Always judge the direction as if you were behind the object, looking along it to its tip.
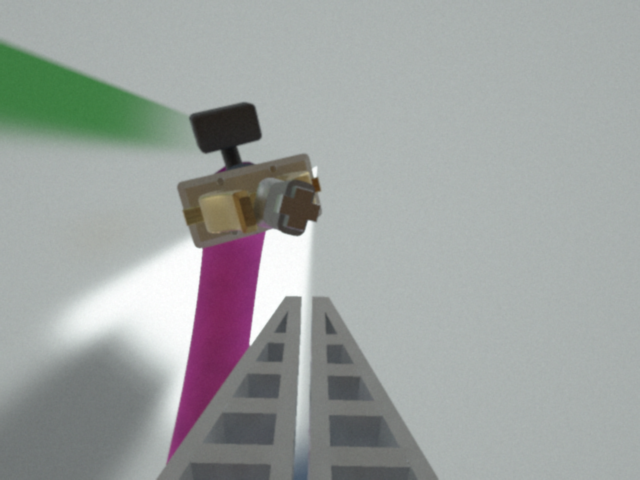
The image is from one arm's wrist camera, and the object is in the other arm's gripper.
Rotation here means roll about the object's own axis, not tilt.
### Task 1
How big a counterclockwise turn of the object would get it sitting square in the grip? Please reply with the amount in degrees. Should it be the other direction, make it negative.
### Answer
-29
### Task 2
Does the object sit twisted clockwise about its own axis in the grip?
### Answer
No
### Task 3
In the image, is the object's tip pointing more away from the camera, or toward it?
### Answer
Toward
